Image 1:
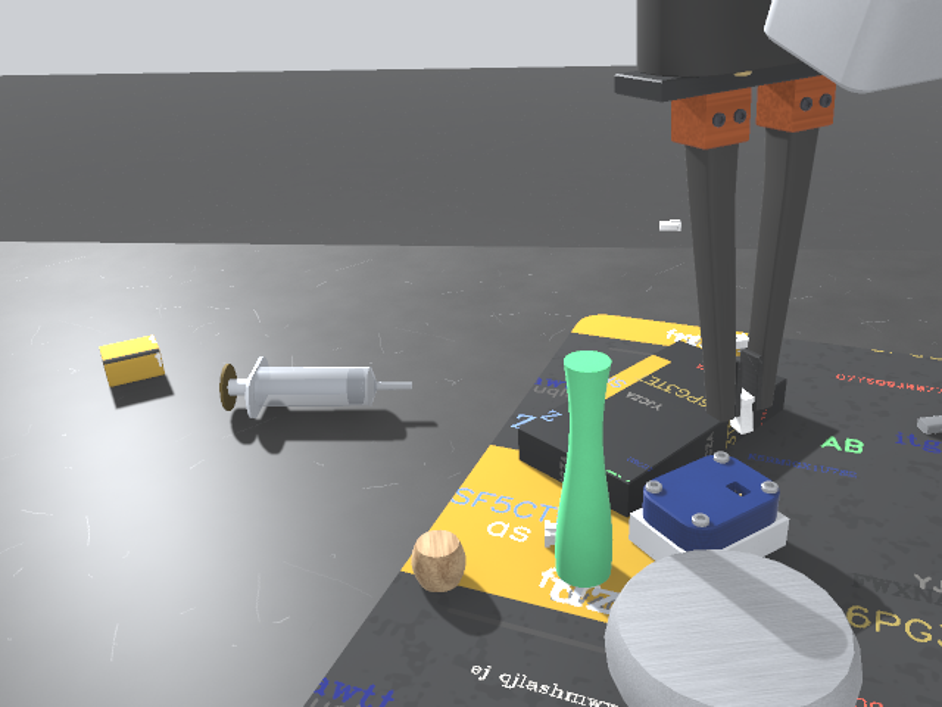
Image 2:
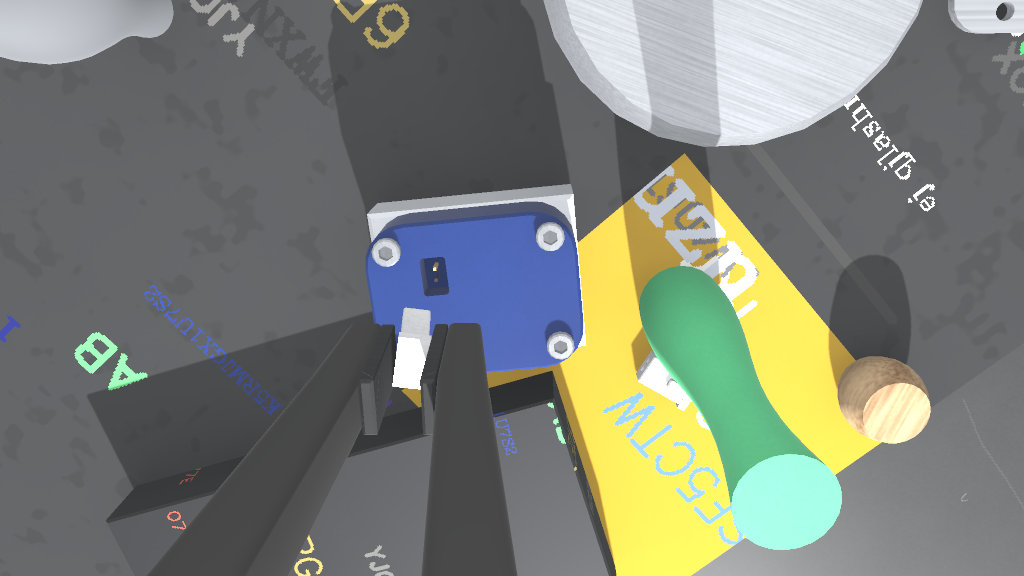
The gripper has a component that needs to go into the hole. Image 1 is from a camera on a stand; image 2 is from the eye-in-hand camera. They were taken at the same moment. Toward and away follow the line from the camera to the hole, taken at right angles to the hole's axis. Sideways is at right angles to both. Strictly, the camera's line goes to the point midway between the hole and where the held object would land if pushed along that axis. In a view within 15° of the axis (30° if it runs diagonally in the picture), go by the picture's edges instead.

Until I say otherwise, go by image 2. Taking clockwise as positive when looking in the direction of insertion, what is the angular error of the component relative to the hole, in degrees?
15°
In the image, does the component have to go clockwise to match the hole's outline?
No.
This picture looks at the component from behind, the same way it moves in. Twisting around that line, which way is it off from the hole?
Clockwise.
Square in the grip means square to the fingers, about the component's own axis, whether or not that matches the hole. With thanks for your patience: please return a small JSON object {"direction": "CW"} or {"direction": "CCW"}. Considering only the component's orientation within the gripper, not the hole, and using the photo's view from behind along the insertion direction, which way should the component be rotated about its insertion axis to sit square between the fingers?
{"direction": "CCW"}
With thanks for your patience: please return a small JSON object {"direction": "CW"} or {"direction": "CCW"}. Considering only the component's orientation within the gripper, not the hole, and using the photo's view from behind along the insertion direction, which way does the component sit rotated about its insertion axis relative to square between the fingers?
{"direction": "CW"}
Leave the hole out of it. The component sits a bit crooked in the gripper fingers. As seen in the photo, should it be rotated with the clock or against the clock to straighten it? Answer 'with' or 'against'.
against
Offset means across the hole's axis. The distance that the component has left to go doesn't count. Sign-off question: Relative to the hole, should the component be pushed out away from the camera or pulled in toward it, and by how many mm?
In toward the camera, 2.5 mm
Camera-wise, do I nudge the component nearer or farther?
nearer
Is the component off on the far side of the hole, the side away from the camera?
Yes
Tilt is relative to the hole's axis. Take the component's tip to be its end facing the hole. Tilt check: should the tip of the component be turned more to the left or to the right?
right
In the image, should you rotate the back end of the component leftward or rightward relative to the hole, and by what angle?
Leftward, 7°
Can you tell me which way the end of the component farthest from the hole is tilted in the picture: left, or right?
Right
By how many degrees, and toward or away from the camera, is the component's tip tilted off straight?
2 degrees, toward the camera.
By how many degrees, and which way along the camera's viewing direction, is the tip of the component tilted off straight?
2° toward the camera
